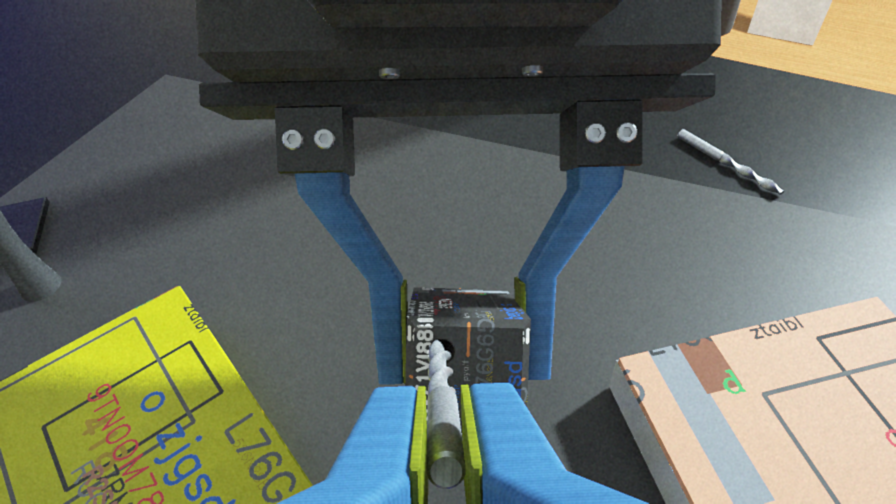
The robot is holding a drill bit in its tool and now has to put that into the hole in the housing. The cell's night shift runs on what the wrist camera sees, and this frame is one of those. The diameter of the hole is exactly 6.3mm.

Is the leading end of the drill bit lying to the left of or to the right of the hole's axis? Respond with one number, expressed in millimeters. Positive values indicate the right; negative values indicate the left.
-0.7
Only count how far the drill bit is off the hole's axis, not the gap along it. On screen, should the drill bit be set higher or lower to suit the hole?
lower
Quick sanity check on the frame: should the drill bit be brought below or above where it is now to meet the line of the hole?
Below
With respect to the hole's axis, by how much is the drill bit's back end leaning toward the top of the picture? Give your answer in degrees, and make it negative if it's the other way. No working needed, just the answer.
0
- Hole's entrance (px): x=441, y=352
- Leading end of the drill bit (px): x=439, y=350
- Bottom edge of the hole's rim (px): x=441, y=364
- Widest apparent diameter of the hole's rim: 26 px
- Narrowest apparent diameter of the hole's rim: 25 px
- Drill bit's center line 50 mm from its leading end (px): x=444, y=433
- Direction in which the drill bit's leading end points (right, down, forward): [-0.03, -0.08, 1.00]
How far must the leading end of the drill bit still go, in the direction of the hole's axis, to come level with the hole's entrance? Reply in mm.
Hard to tell from nearly end-on: about 0 to 11 mm. A look from the side would help.
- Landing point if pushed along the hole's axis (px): x=439, y=347
